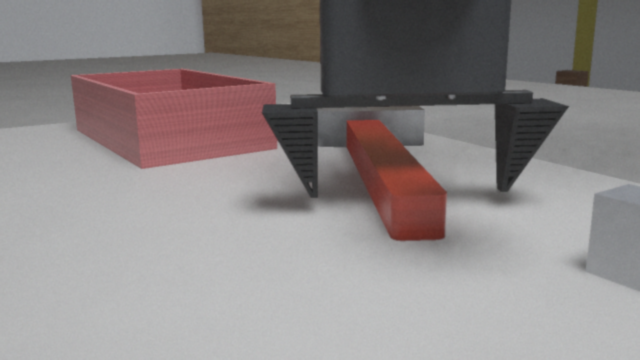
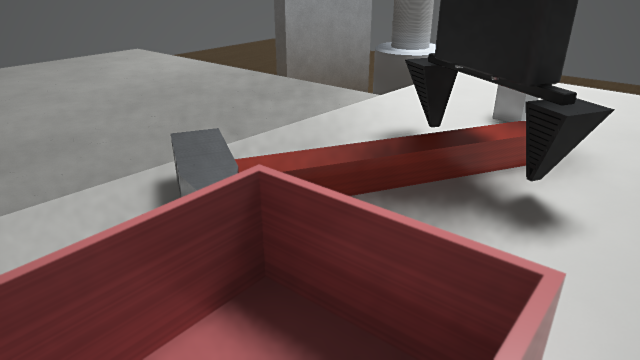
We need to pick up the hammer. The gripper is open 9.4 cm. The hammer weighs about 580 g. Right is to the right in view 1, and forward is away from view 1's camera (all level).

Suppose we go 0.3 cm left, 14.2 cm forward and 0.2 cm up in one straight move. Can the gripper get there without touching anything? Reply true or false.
true
